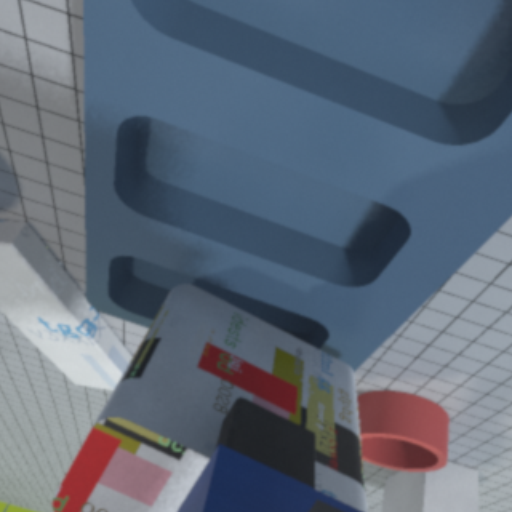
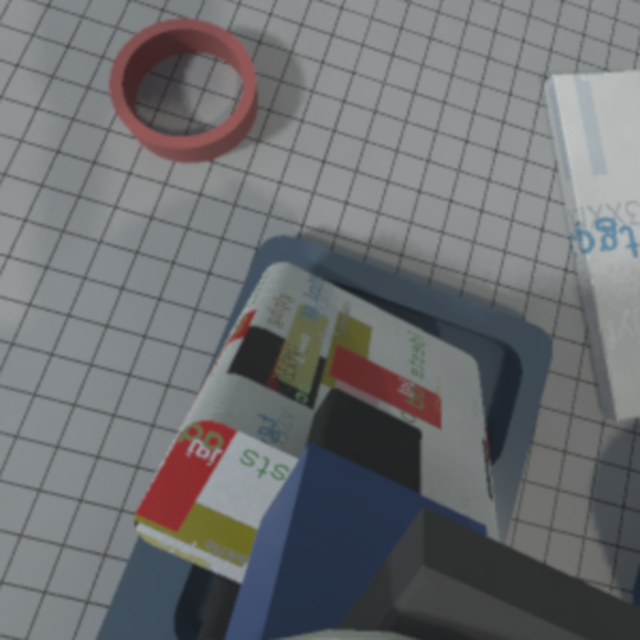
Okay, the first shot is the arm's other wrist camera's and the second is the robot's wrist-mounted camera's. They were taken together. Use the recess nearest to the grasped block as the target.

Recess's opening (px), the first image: (215, 315)
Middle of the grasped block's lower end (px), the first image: (249, 362)
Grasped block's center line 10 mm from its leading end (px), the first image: (244, 383)
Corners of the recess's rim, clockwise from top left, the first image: (110, 248), (337, 327), (302, 370), (107, 304)
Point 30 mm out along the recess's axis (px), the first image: (178, 416)
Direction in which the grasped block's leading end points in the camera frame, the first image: [0.00, -0.28, 0.96]
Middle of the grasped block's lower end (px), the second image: (355, 353)
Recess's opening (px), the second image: (399, 374)
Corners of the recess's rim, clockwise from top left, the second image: (306, 270), (529, 350), (495, 480), (255, 400)
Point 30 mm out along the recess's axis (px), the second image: (419, 382)
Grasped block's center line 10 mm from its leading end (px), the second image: (351, 378)
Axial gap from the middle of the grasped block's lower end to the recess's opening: 9.8 mm
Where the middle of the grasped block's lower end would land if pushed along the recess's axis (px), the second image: (352, 352)
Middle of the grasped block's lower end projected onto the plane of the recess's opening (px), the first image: (258, 332)
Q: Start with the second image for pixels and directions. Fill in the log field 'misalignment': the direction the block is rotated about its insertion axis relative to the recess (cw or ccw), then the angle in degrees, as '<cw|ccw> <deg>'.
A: cw 8
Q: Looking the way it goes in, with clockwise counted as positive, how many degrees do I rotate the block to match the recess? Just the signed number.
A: -8
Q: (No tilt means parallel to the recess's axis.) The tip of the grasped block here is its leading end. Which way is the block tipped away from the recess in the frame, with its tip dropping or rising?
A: rising
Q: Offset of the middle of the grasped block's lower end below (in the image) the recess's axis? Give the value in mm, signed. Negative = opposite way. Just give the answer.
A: -5.5
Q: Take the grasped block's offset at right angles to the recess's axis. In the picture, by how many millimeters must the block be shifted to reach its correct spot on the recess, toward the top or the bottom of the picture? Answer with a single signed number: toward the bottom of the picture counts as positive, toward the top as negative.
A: +5.5 mm
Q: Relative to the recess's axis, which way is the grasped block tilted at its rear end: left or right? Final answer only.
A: Left
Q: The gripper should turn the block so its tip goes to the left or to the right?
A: So the tip goes to the left.
